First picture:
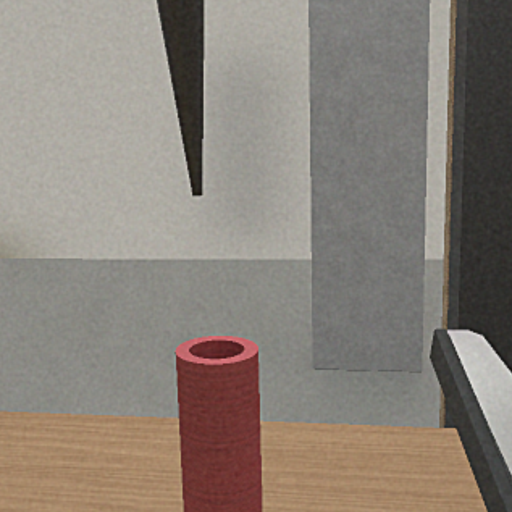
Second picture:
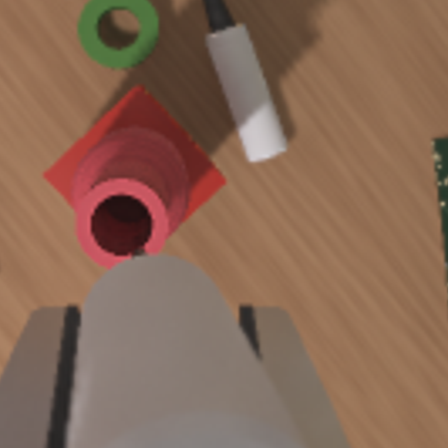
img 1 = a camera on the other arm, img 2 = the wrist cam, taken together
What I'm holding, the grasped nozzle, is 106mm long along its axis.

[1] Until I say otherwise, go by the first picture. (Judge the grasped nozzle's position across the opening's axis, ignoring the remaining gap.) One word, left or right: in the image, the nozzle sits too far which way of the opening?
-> left

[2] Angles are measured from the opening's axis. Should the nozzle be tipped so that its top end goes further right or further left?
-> right

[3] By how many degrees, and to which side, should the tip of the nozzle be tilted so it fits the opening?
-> 2° to the left

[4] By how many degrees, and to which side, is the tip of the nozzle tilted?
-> 2° to the right

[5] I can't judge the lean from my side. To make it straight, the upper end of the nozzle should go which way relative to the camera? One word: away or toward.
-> away

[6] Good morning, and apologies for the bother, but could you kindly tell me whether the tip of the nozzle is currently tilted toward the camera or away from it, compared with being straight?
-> Away

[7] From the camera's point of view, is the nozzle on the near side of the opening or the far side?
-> The near side.
